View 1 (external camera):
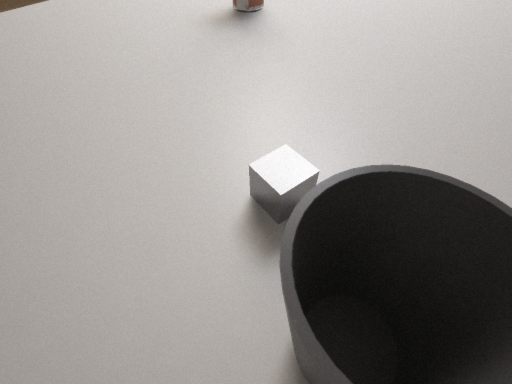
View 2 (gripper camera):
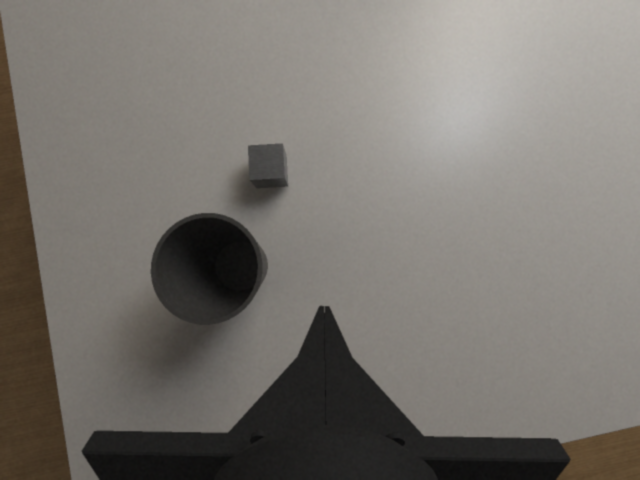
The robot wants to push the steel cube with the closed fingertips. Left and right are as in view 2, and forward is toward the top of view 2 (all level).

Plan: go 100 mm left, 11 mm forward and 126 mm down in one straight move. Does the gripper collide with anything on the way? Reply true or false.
true
